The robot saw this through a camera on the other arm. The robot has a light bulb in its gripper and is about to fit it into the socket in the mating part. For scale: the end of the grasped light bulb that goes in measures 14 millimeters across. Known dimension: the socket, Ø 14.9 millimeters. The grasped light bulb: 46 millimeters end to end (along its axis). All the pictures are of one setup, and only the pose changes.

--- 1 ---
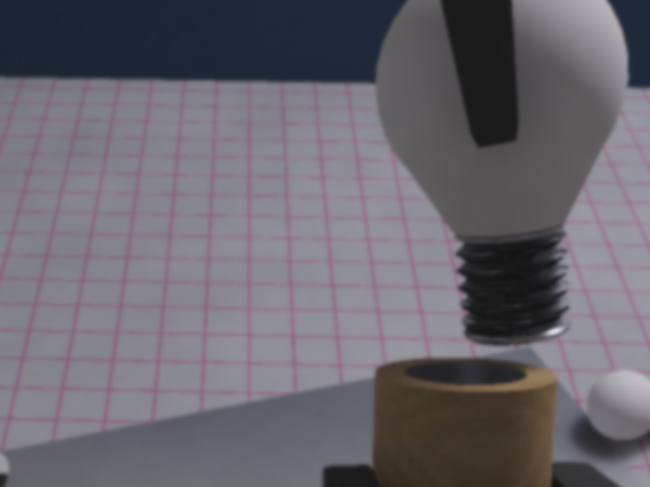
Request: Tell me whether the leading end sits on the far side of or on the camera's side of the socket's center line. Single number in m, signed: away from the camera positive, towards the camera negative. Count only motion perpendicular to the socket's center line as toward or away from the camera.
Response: 0.0101
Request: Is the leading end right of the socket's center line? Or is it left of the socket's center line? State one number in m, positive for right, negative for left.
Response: 0.0061
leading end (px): [516, 332]
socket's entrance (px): [464, 373]

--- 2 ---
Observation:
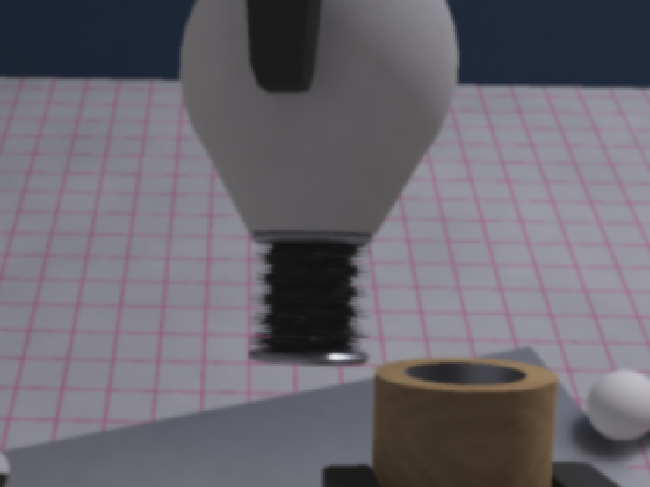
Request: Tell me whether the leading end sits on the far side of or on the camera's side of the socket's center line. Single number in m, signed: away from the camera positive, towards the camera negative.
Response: -0.0170
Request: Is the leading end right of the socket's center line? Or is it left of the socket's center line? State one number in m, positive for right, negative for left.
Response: -0.0181
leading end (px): [307, 361]
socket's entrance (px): [464, 373]

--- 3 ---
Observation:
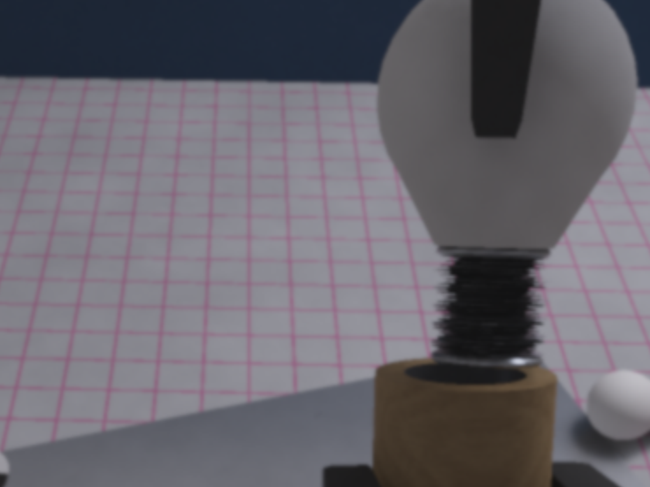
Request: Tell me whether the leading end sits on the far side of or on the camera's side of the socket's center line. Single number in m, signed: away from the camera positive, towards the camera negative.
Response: -0.0001
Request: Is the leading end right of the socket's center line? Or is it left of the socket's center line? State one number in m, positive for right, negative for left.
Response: 0.0025
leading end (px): [485, 362]
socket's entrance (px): [464, 373]

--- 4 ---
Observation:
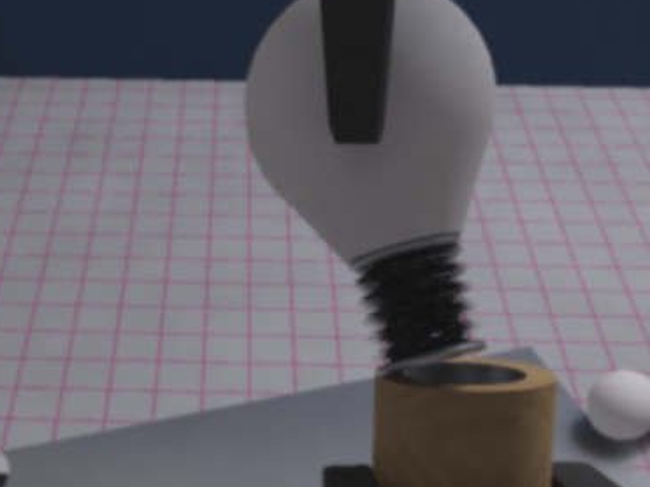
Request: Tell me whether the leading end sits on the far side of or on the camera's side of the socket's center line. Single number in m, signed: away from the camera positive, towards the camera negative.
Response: -0.0062
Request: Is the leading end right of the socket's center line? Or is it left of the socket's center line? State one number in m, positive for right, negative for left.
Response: -0.0039
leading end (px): [431, 363]
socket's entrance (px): [464, 373]
